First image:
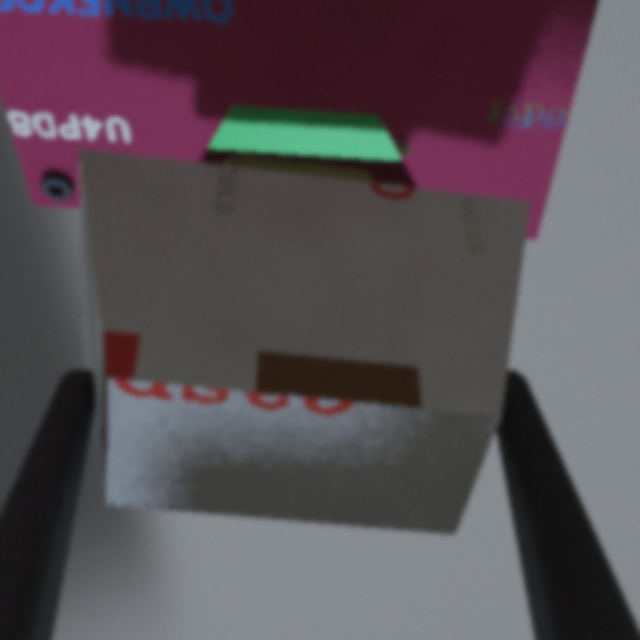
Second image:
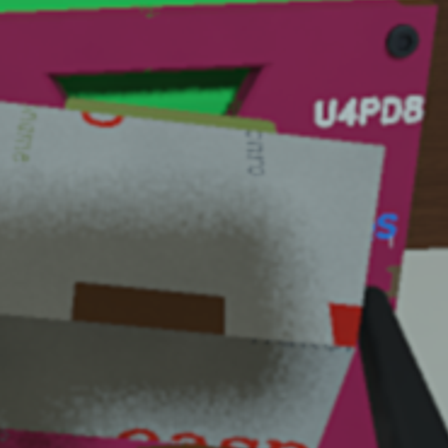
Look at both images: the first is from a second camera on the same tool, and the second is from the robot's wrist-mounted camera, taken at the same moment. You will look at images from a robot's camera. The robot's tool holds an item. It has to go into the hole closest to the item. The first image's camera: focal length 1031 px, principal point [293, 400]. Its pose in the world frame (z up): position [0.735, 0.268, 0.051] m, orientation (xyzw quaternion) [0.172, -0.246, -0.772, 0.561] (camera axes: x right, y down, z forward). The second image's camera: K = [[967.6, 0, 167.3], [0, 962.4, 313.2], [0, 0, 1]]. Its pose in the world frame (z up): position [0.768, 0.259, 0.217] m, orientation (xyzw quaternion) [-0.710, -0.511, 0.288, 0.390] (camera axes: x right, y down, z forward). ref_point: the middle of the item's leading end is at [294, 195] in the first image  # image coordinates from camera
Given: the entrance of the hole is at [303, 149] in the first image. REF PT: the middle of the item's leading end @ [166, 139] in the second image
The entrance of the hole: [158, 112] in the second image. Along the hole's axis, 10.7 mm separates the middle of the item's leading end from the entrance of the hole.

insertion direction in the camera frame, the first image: [0.11, -0.82, 0.57]
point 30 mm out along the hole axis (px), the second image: [178, 185]
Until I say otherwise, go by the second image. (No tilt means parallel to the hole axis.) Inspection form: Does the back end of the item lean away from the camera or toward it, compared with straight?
The back end leans 9.8° away from the camera.
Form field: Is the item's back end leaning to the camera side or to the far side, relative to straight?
The back end leans 9.8° to the far side.
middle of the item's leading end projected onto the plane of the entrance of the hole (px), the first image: [302, 146]
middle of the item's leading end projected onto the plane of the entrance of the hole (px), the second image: [159, 115]
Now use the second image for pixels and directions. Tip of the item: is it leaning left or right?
Right.
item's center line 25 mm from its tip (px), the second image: [166, 236]
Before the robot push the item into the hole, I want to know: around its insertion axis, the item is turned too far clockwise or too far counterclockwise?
Too far clockwise
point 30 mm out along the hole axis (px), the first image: [282, 297]
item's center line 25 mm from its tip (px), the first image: [294, 299]
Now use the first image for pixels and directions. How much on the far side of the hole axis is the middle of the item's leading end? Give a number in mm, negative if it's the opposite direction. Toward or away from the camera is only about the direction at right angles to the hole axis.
-0.5
